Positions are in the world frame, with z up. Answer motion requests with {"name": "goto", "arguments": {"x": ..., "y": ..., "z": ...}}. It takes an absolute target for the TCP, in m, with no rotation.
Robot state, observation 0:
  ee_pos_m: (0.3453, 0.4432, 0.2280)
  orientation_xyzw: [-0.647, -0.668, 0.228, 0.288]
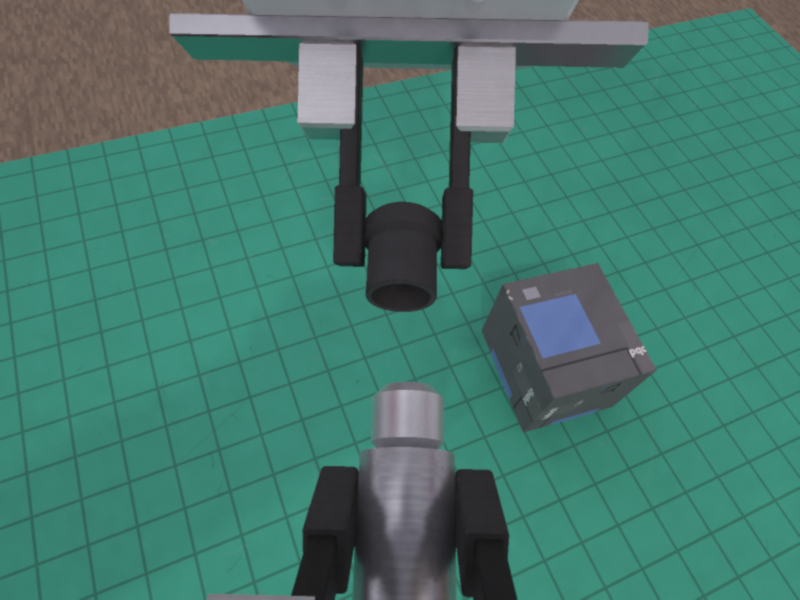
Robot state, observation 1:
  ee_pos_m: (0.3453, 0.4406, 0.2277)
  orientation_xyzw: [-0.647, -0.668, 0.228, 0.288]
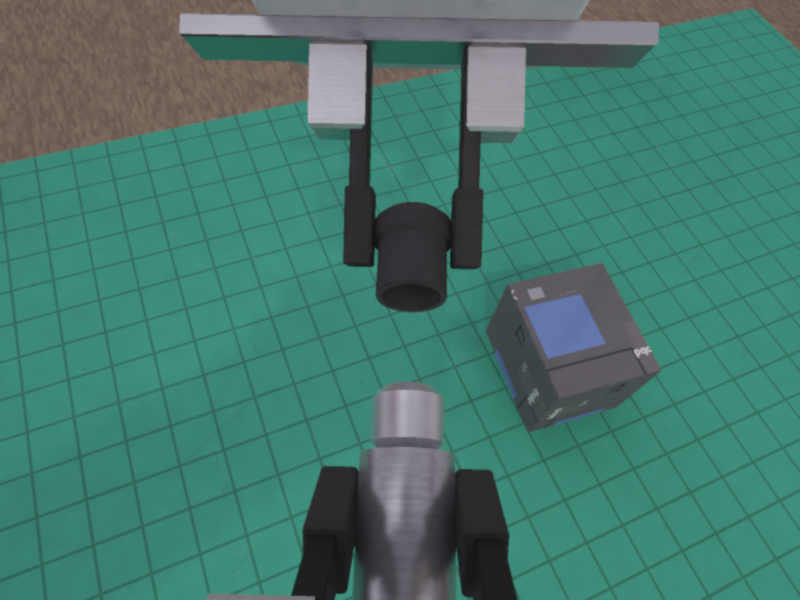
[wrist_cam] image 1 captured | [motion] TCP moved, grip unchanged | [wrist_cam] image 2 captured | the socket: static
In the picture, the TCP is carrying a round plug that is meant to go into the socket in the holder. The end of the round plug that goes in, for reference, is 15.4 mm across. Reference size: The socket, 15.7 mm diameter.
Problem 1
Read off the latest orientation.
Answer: [-0.647, -0.668, 0.228, 0.288]
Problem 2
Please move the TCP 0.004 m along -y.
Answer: {"name": "goto", "arguments": {"x": 0.3453, "y": 0.4366, "z": 0.2277}}
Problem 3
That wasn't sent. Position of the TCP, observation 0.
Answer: (0.3453, 0.4432, 0.2280)
